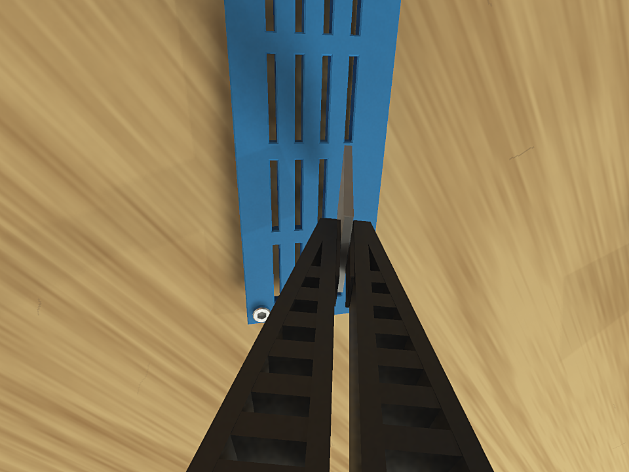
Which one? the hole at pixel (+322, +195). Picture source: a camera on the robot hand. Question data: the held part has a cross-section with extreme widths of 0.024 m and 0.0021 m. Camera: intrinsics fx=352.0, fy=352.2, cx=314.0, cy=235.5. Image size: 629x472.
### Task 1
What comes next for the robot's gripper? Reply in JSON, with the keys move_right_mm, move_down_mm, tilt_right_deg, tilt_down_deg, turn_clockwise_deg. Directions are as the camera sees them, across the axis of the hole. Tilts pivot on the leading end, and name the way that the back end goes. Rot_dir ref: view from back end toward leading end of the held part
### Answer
{"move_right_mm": -3.6, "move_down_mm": 8.3, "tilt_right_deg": 15, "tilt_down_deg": -15, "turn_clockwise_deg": 0}

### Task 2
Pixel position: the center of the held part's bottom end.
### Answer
(344, 182)

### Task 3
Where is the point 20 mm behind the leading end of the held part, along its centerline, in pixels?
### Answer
(343, 225)

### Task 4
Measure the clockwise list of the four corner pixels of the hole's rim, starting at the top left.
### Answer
(319, 159), (327, 159), (324, 227), (317, 228)

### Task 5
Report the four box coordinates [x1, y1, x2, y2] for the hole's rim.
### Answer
[317, 159, 327, 228]

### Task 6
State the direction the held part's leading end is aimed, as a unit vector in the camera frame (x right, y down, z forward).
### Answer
[0.07, -0.65, 0.76]

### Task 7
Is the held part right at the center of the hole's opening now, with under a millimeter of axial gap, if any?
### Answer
No

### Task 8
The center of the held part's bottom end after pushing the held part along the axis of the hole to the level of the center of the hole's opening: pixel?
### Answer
(332, 170)

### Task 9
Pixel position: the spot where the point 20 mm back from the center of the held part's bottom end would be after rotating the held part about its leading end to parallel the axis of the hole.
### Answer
(366, 206)

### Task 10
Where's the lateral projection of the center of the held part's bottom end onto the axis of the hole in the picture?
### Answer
(331, 209)
